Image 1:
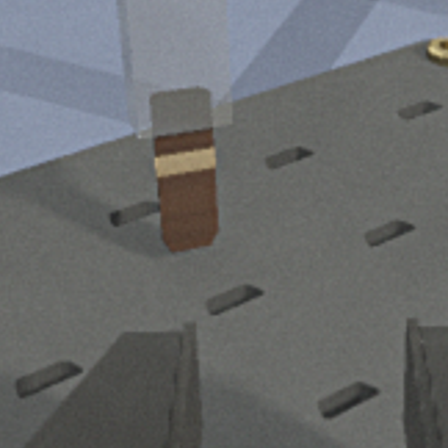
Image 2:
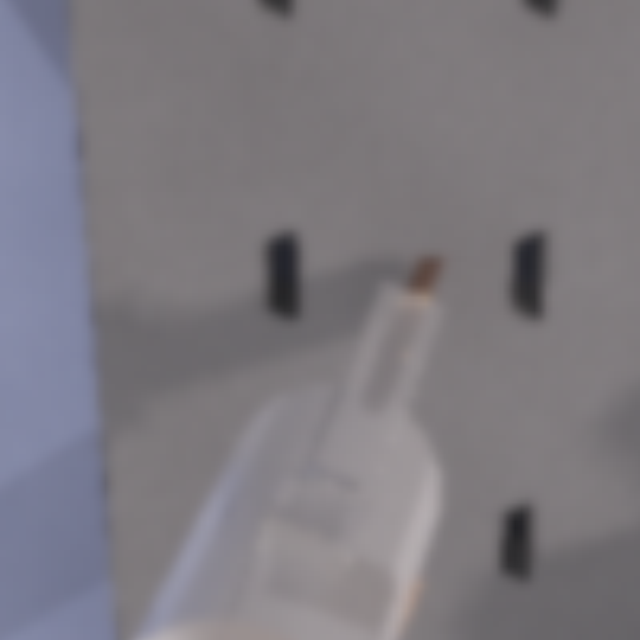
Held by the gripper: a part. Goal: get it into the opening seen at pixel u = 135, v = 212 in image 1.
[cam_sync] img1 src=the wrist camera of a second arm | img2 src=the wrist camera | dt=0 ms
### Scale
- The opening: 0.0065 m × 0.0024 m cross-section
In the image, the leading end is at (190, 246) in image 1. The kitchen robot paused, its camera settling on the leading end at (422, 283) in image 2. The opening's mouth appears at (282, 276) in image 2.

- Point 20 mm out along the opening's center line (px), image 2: (271, 396)
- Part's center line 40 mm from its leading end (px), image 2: (308, 551)
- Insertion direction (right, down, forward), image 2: [0.00, -0.59, 0.81]
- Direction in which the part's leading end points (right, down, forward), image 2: [0.17, -0.58, 0.80]
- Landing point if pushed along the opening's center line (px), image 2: (422, 274)
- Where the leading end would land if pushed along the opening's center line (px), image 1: (189, 259)

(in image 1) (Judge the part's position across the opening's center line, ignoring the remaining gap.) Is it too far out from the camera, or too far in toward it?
Too far in toward the camera, 7.8 mm.

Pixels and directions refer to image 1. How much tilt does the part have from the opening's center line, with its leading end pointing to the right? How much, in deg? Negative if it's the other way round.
5

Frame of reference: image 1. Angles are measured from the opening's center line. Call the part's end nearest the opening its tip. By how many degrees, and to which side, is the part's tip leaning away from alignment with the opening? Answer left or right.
5 degrees, right

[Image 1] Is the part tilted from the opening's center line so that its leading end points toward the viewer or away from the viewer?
Toward

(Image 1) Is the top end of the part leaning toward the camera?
No

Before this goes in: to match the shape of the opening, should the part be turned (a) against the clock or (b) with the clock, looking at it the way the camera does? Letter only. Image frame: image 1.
a

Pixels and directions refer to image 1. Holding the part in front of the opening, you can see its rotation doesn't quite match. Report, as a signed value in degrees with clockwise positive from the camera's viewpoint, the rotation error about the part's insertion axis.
+19 degrees

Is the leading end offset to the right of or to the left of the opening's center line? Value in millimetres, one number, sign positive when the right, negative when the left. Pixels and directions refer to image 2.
9.6

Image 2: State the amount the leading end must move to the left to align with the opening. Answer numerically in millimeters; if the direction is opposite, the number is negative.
9.6
